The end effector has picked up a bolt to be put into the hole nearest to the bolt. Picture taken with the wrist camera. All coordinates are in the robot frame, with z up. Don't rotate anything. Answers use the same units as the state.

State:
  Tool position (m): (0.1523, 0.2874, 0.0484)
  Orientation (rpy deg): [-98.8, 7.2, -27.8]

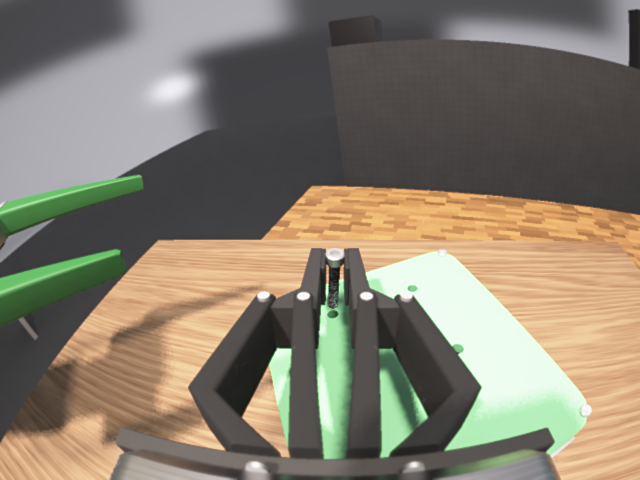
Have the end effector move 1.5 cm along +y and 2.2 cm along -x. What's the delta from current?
(-0.0220, 0.0150, 0.0000)
